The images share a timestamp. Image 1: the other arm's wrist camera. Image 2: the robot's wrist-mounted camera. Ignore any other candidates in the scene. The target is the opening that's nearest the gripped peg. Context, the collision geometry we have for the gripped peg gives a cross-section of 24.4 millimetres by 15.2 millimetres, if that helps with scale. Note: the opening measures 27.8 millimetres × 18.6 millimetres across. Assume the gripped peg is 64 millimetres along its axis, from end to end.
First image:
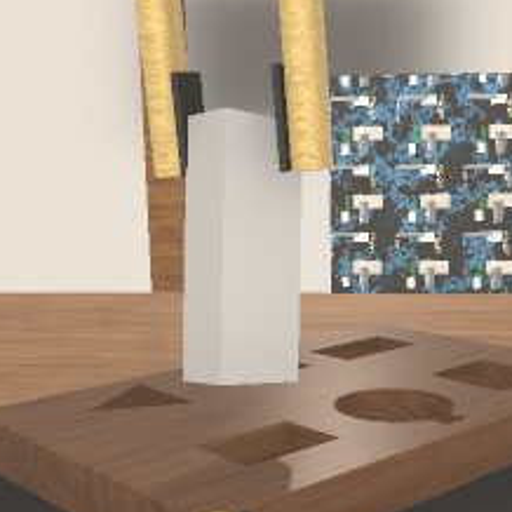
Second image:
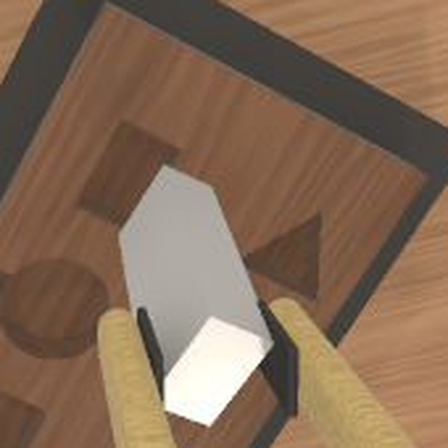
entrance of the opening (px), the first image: x=268, y=442
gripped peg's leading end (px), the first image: x=241, y=381
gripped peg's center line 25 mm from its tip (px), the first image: x=242, y=280
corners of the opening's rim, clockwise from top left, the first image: x=199, y=446, x=285, y=421, x=335, y=437, x=248, y=465
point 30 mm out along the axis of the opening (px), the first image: x=265, y=320
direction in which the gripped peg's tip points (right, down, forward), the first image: [-0.02, 1.00, 0.04]
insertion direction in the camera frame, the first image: [0.01, 0.98, 0.22]
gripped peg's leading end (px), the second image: x=164, y=211
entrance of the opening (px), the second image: x=128, y=179
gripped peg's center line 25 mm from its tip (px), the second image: x=179, y=263
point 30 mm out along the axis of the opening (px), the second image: x=138, y=216
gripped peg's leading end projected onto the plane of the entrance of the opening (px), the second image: x=159, y=195
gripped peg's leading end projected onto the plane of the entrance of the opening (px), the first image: x=242, y=432
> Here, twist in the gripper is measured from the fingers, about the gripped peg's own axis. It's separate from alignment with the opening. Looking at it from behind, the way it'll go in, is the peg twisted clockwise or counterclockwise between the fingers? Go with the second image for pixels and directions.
clockwise
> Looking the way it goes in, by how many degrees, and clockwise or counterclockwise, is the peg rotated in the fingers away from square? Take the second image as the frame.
It's rotated 29° clockwise away from square.
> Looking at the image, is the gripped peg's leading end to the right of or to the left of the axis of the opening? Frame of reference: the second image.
right
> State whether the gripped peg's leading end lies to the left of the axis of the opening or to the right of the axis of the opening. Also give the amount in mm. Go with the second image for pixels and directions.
7.0 mm right
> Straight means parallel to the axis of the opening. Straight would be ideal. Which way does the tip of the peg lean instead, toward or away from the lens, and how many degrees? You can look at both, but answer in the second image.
Toward the lens, 10°
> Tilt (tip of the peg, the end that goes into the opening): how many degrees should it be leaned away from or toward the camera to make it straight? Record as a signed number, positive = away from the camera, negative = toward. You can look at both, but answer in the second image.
10°
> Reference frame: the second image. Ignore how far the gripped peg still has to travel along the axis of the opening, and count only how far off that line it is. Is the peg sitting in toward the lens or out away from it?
out
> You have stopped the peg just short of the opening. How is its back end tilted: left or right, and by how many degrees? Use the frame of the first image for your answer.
Right, 2°
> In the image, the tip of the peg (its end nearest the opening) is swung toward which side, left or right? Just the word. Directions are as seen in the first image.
left
